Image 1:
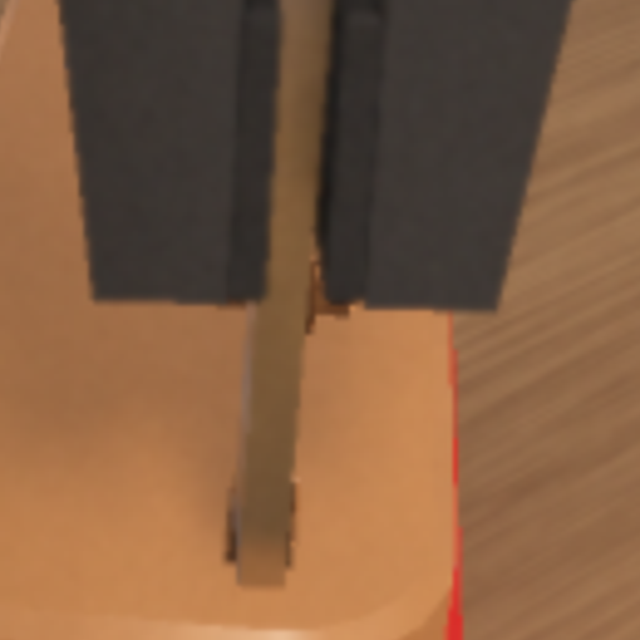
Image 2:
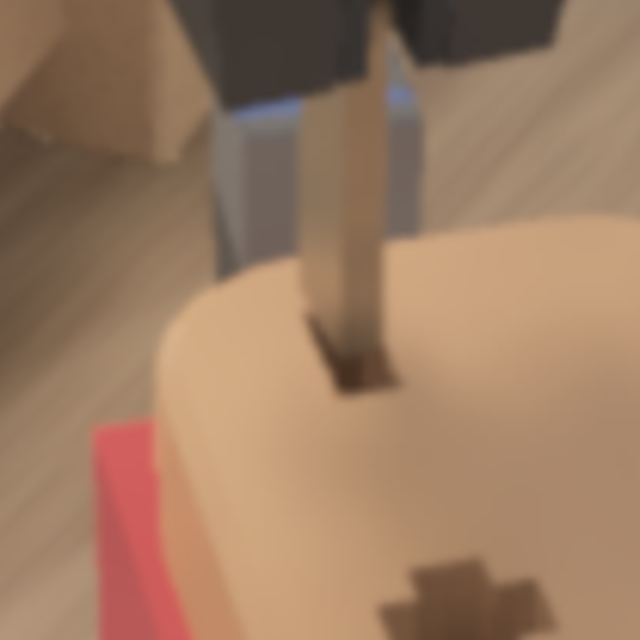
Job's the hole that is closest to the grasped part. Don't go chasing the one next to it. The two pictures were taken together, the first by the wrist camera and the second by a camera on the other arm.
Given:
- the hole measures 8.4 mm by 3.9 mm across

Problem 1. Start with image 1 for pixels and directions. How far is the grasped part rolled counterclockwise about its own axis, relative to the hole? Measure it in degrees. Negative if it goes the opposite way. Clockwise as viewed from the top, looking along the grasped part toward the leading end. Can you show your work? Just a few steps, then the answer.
Across its leading end, its midline runs from (235, 546) to (282, 547)
Matched to the hole, that would run from (235, 544) to (282, 548)
So it's rolled about 5° counterclockwise
So: 5
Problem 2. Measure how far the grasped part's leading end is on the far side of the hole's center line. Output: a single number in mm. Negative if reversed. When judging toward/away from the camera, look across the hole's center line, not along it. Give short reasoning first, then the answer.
Image 1: leading end at (258, 546), hole at (262, 519)
Image 2: leading end at (340, 319), hole at (351, 348)
Let g be the gap along the axis, d the offset away from image 1's camera, and s the offset to the right in image 1
s ≈ -0.1 mm
In image 1 it looks -1.7 mm out along the axis: 0.77 g + 0.63 d = -1.7
In image 2 it looks 1.8 mm out along the axis: 0.79 g - 0.59 d - 0.17 s = 1.8
Solving: g = 0.1 mm, d = -2.9 mm
So: -2.9
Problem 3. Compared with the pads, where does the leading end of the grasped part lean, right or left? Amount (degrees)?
0 degrees
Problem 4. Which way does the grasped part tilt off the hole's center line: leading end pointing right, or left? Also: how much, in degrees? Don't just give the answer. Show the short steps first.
Leading end at (258, 546)
30 mm back along its center line: (289, 113)
If it were straight, that would be at (289, 113)
The difference has a component of 0.0 px right
At about 18.69 px/mm, that's 0.0 / 18.69 = 0.0 mm
Its top leans asin(0.0 / 30) = 0° that way
So: 0 degrees
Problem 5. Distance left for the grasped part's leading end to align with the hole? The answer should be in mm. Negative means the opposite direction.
-0.1
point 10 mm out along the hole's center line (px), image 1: (271, 387)
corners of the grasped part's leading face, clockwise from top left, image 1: (234, 507), (279, 508), (284, 588), (237, 586)
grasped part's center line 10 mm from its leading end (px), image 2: (342, 189)
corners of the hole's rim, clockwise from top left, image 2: (304, 313), (363, 303), (399, 385), (338, 395)
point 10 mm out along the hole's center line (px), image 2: (353, 218)
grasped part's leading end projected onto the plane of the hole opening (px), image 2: (340, 321)
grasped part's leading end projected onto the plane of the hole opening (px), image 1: (258, 548)
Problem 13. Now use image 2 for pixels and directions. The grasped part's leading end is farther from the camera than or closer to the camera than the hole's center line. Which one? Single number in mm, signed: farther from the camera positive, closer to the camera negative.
2.8
